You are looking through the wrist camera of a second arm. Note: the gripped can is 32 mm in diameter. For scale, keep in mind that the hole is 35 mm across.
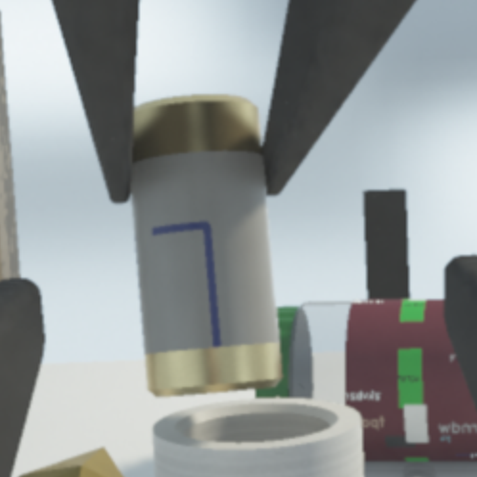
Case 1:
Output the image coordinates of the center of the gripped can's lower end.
(215, 392)
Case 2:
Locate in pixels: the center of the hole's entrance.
(256, 421)
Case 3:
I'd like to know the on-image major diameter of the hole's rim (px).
147 px
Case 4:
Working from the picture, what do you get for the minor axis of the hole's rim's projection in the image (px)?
35 px
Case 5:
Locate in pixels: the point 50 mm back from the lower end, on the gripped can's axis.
(197, 182)
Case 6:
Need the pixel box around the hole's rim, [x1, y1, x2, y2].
[183, 404, 329, 440]
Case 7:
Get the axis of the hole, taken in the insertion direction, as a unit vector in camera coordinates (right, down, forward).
[0.04, 0.99, 0.13]
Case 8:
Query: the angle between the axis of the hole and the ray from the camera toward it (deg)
76°
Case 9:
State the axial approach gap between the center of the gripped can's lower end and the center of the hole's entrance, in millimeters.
8.0 mm
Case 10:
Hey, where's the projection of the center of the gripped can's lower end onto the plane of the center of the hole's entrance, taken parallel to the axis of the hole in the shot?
(217, 425)
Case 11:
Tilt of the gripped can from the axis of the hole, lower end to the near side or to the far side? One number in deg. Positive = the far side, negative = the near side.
-11
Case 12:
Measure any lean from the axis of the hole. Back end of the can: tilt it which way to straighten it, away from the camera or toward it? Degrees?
Toward the camera, 11°
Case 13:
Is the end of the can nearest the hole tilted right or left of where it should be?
right
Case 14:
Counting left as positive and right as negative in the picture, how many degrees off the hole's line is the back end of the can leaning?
2°
